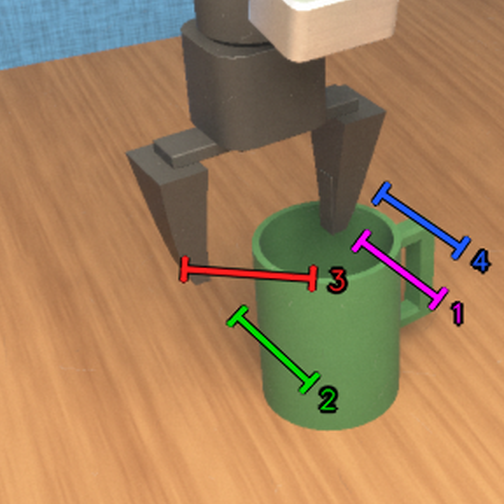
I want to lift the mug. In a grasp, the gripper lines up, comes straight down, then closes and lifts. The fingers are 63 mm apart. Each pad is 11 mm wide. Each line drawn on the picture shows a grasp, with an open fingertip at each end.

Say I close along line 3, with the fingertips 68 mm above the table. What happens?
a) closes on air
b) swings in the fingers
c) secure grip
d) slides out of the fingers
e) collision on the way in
c
